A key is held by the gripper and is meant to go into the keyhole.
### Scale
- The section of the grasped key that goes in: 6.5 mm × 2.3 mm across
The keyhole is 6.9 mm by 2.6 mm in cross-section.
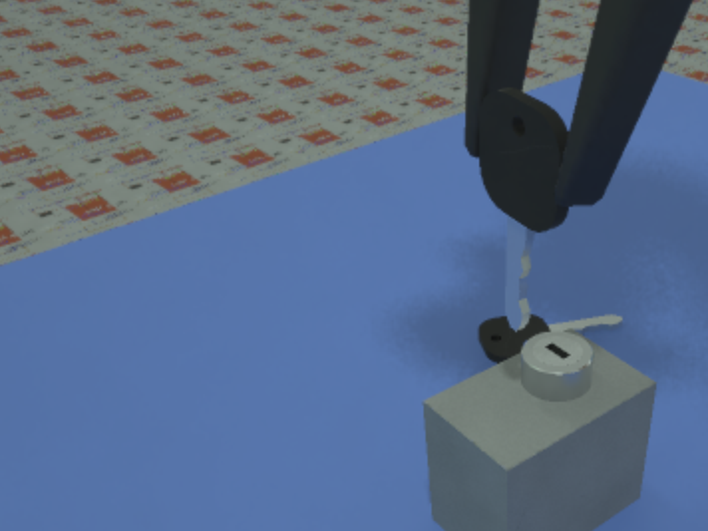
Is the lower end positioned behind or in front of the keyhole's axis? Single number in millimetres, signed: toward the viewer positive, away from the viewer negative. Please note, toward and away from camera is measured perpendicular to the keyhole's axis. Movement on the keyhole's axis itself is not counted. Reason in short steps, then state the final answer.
Lower end at (517, 327), keyhole at (557, 351)
Gap along the axis ≈ 11.4 mm
Pushed straight in, it lands at (516, 366)
Its miss has a component of 17.0 px toward the viewer
Scale that way ≈ 2.44 px/mm
Offset = 17.0 / 2.44 = 7.0 mm
Answer: 7.0

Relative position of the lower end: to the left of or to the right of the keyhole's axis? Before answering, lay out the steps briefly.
Lower end at (517, 327), keyhole at (557, 351)
Gap along the axis ≈ 11.4 mm
Pushed straight in, it lands at (516, 366)
Its miss has a component of 40.4 px to the left
Scale that way ≈ 4.1 px/mm
Offset = 40.4 / 4.1 = 9.9 mm
Answer: Left

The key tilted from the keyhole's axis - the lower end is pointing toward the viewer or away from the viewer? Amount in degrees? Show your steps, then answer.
If it were straight, the key would be seen about 56° from end-on
It's seen about 54° from end-on
Its rear end leans 56 - 54 = 2° toward the viewer, so its lower end points away from the viewer
Answer: 2 degrees away

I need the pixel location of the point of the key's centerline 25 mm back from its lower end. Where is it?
(520, 231)

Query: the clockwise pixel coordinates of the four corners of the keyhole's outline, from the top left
(544, 346), (552, 342), (571, 355), (563, 359)

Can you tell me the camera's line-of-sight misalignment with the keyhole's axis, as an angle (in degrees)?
54

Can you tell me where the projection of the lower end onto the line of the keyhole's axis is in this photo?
(559, 312)
